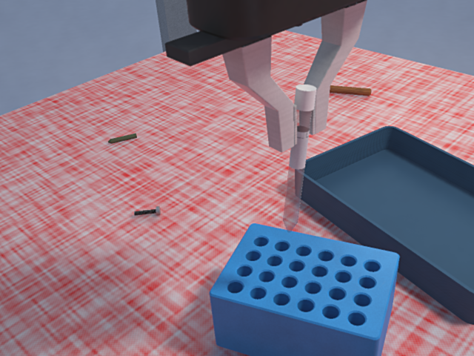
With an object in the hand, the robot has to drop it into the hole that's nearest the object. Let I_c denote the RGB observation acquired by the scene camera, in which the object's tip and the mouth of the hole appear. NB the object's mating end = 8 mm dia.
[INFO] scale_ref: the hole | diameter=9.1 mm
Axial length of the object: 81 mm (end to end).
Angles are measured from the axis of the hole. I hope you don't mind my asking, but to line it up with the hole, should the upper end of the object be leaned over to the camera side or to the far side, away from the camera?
Camera side
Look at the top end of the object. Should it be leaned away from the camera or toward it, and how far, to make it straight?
Toward the camera, 6.2 degrees
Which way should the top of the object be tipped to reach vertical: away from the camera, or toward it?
toward
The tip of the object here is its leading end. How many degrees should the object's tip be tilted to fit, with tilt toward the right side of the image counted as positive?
6.3°
